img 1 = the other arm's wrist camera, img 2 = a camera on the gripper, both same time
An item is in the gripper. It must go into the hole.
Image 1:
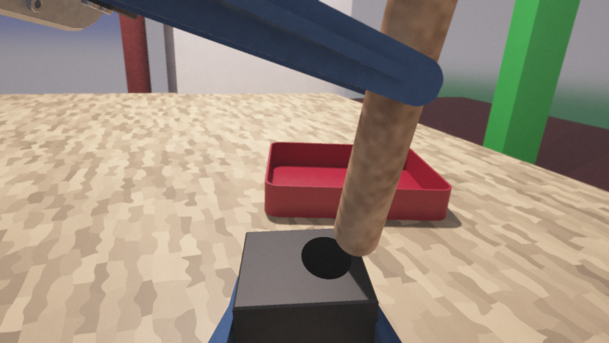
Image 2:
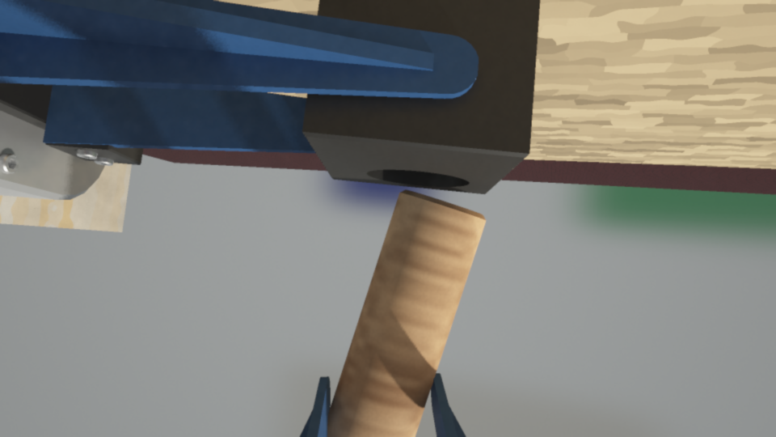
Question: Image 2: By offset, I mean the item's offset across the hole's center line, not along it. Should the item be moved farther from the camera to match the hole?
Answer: No
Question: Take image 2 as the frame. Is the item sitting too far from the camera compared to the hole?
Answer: Yes
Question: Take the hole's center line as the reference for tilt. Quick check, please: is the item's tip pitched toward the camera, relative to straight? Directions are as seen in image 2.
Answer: Yes
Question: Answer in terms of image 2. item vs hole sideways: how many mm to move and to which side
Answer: 7.1 mm, left
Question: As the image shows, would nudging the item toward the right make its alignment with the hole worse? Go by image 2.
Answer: Yes
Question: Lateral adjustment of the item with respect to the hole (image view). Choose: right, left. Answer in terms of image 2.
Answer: Left
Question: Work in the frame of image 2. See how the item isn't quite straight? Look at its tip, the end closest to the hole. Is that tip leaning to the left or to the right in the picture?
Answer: Right
